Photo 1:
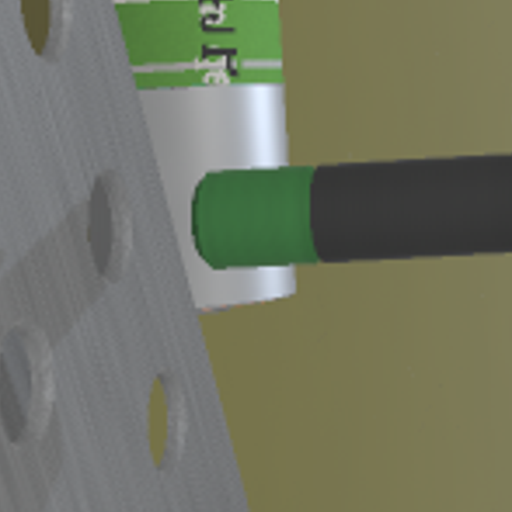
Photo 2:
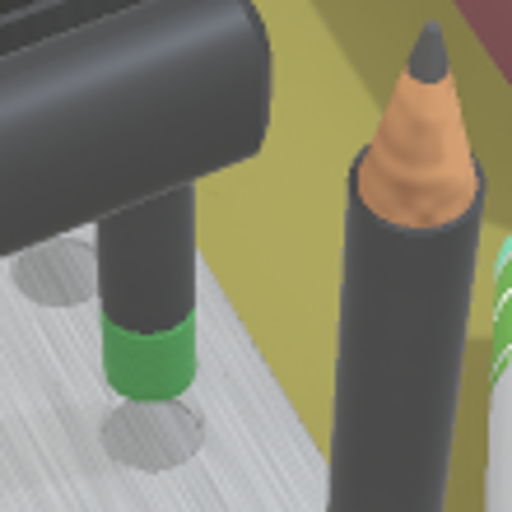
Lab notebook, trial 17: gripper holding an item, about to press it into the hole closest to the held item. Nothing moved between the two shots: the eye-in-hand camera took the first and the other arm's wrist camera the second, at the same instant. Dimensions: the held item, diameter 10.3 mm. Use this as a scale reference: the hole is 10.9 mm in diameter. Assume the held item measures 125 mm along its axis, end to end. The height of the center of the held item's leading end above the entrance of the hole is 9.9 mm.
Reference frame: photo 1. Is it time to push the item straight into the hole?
Yes. It's lined up and straight, so slide it straight in.
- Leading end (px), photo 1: [204, 220]
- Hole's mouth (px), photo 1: [111, 225]
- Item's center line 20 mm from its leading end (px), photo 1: [393, 209]
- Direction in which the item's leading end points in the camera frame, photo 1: [-1.00, 0.06, 0.06]
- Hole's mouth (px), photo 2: [152, 428]
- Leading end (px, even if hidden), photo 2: [150, 372]
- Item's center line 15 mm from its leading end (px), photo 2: [146, 280]
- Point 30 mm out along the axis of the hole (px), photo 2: [145, 247]
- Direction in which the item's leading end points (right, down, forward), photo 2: [-0.03, 0.47, 0.88]
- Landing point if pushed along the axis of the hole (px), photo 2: [152, 428]
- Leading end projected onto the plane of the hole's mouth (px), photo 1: [111, 226]
